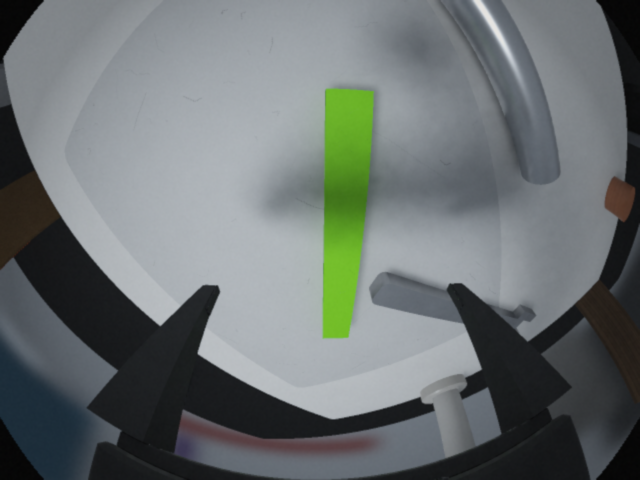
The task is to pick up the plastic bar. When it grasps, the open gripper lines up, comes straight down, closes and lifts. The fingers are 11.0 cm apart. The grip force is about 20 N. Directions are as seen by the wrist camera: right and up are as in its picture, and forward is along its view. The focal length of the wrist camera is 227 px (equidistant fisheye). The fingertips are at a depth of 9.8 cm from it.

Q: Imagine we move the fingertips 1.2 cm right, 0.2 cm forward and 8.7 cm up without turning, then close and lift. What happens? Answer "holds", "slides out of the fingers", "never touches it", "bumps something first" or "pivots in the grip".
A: holds

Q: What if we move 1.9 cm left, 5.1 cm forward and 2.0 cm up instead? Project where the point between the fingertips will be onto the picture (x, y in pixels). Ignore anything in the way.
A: [303, 244]

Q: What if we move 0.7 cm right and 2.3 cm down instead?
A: [352, 339]

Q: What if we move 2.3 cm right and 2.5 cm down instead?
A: [384, 340]

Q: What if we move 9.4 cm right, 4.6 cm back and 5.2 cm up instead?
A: [564, 170]
